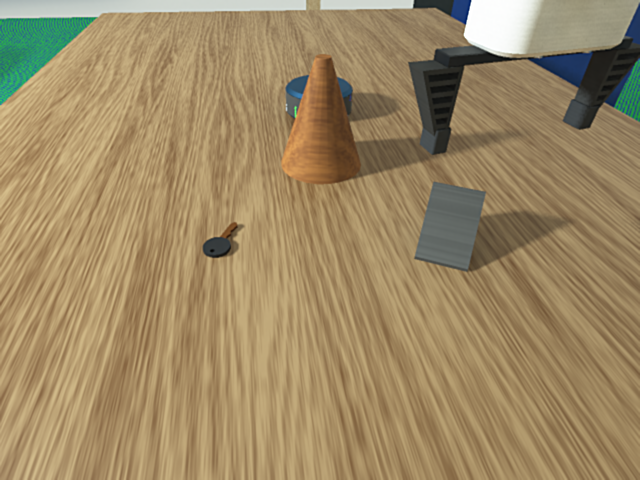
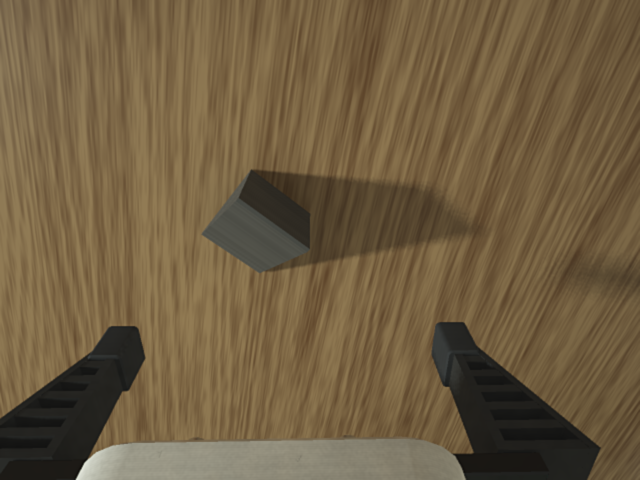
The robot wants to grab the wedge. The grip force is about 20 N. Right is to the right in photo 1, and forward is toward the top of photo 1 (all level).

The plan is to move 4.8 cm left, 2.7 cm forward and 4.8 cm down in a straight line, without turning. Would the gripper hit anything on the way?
No
